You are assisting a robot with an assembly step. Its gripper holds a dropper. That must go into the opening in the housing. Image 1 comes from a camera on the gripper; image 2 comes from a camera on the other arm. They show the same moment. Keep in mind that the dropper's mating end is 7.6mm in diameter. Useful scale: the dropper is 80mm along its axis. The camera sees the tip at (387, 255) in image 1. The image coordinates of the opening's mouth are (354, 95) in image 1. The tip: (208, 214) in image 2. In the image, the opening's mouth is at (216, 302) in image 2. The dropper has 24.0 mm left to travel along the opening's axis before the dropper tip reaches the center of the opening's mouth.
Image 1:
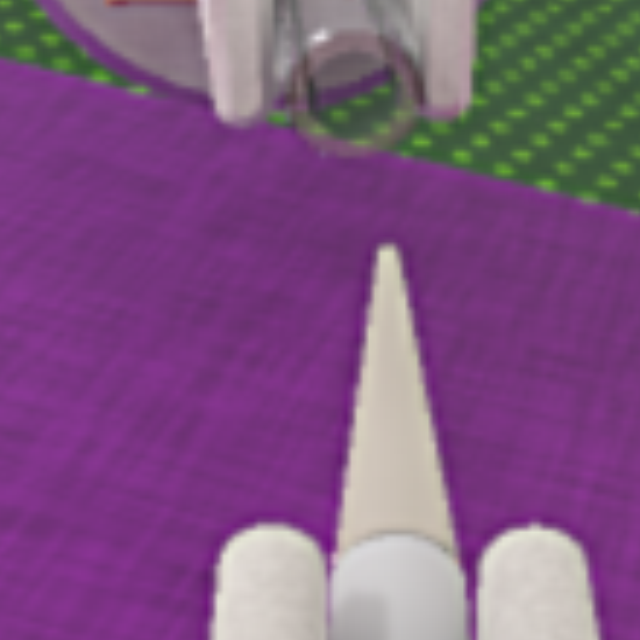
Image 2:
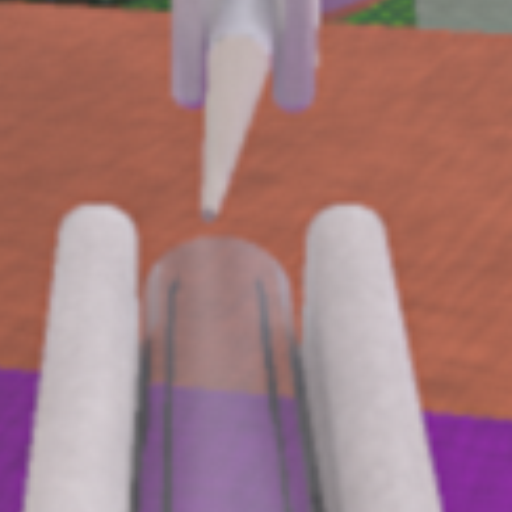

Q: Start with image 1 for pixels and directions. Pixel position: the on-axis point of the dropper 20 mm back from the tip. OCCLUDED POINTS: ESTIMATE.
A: (391, 384)
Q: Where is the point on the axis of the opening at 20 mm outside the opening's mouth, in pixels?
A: (379, 203)
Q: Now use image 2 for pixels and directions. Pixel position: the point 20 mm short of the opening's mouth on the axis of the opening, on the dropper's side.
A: (212, 208)
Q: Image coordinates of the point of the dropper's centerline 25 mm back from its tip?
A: (227, 119)
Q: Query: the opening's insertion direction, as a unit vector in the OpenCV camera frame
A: [0.00, 0.36, -0.93]
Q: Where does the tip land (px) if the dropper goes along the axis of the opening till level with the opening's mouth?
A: (213, 328)
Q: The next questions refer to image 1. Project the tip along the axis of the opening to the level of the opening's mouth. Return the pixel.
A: (356, 121)
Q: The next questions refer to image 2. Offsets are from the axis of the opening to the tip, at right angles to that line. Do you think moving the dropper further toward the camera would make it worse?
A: No
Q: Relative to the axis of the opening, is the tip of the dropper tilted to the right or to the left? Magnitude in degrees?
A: 5.9° left
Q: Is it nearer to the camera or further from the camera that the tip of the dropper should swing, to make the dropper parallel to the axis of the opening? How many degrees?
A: 2.5° nearer
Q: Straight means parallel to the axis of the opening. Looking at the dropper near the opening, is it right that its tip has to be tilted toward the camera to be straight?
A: Yes
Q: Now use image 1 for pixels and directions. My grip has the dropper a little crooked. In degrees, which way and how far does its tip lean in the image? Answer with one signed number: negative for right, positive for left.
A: -5.0°
